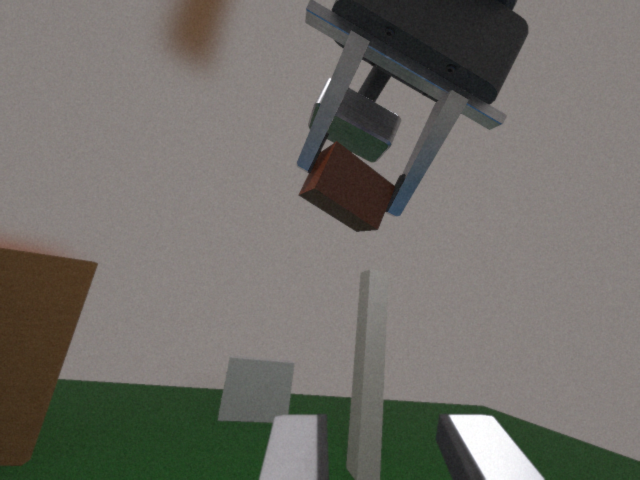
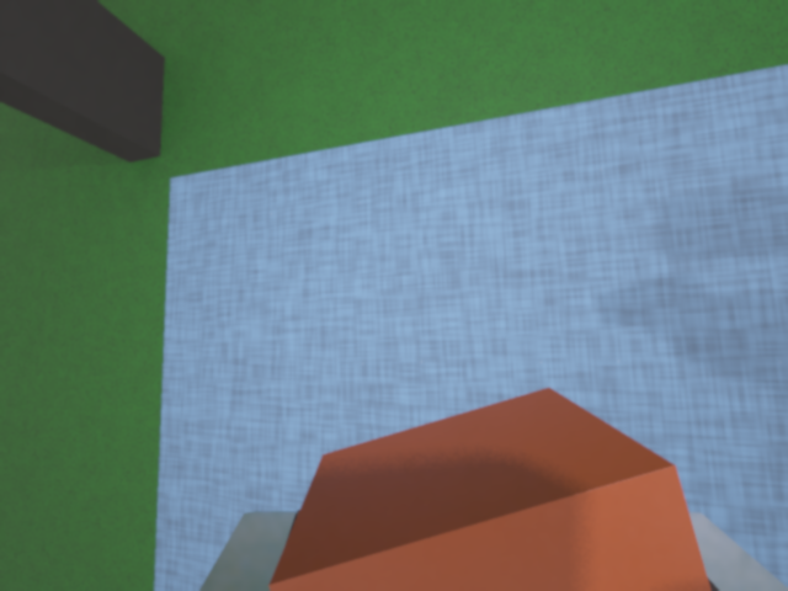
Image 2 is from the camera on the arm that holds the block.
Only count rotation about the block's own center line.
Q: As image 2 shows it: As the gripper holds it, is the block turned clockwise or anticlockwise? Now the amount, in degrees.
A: anticlockwise, 17°

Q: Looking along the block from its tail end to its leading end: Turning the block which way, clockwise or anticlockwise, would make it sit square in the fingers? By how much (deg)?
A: clockwise, 17°

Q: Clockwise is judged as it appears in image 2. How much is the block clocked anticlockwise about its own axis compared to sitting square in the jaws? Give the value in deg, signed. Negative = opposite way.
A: 17

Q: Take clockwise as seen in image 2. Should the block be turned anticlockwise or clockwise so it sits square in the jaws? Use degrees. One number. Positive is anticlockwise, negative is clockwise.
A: -17
